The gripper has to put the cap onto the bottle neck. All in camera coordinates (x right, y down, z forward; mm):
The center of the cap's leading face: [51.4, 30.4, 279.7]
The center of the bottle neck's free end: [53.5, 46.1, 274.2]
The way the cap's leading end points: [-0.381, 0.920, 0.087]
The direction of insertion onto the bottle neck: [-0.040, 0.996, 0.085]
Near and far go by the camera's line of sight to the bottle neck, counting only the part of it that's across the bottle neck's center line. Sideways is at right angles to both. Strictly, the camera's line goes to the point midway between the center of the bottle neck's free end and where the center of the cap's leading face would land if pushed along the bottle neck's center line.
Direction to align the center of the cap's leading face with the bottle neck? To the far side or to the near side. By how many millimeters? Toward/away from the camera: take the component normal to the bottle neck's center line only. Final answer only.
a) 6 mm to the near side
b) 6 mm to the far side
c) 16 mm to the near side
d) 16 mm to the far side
a

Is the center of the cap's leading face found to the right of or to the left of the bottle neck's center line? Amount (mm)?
Left, 4 mm

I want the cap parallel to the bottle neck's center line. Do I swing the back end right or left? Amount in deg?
Left, 20 degrees
